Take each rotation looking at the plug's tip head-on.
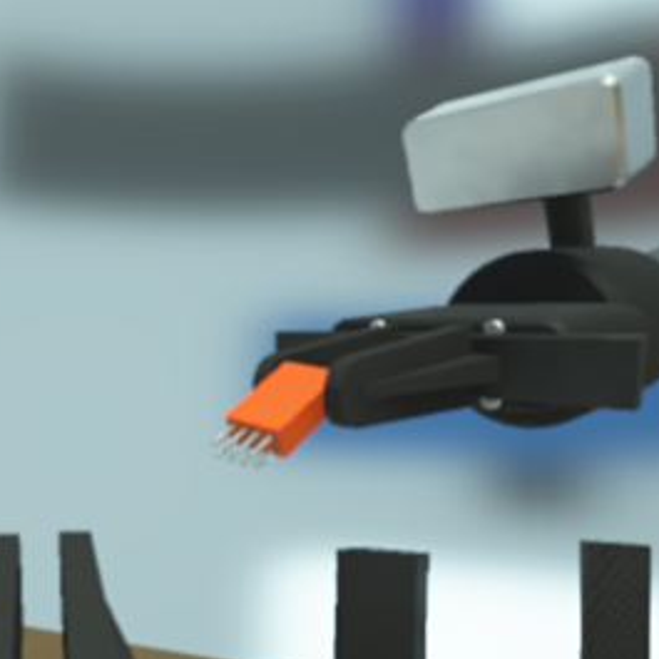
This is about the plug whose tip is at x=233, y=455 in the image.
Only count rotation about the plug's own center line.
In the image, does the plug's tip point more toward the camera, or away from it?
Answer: toward
